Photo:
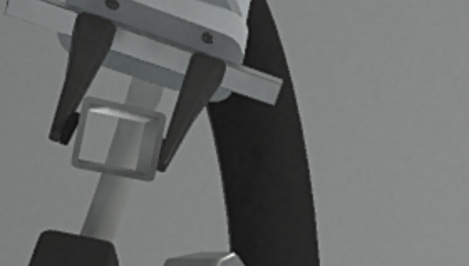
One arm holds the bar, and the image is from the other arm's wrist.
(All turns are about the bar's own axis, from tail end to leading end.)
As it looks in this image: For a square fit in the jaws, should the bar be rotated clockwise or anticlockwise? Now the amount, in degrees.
6° clockwise
